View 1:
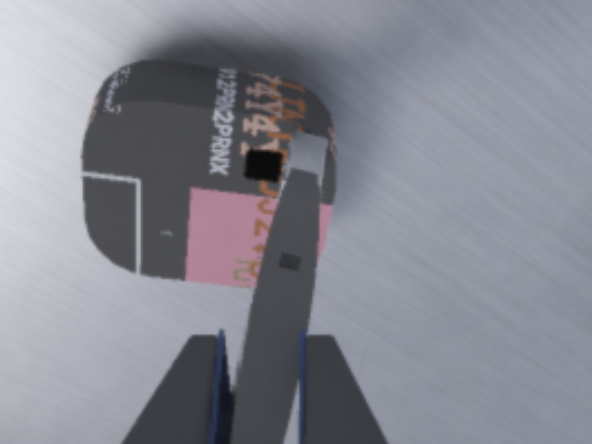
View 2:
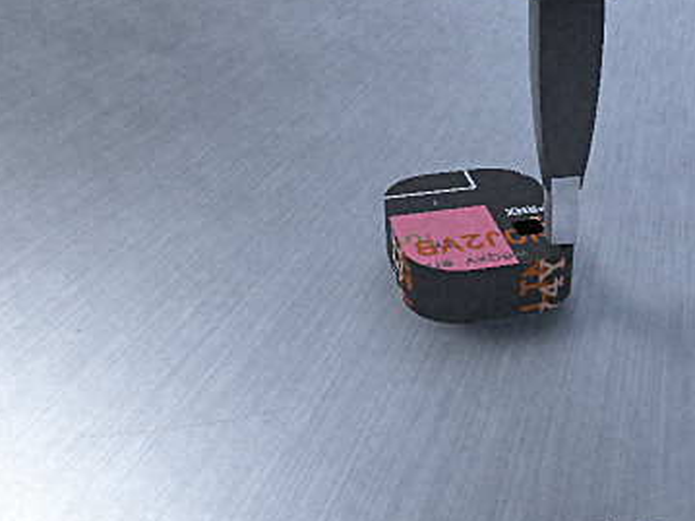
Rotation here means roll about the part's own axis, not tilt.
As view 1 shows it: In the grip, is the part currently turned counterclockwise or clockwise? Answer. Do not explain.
clockwise

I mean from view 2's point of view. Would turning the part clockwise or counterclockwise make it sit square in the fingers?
counterclockwise

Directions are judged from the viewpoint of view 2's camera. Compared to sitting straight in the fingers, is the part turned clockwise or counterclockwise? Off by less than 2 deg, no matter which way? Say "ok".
clockwise
